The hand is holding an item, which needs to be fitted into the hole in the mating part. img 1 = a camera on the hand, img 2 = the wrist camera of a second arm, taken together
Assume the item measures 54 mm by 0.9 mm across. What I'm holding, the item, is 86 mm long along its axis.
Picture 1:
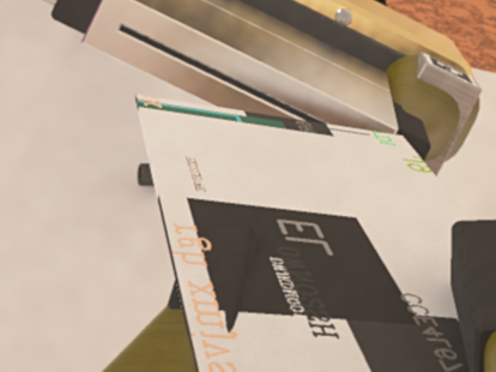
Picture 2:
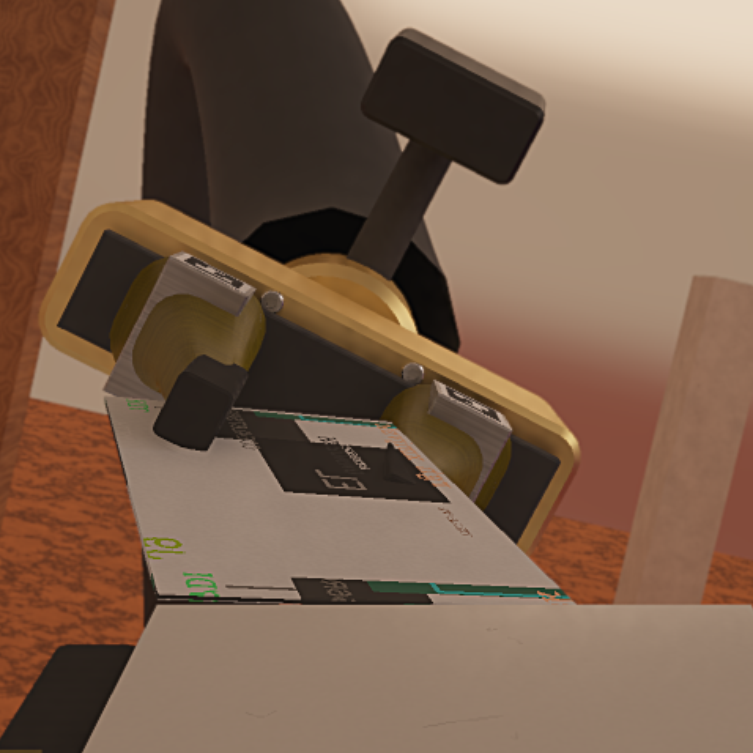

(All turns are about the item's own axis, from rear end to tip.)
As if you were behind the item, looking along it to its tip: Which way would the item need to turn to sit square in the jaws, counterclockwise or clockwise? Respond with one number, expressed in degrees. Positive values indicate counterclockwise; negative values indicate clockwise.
18

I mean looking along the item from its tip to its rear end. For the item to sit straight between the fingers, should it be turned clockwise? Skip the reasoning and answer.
yes

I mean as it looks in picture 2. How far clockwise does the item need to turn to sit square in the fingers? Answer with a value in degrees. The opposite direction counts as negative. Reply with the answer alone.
18
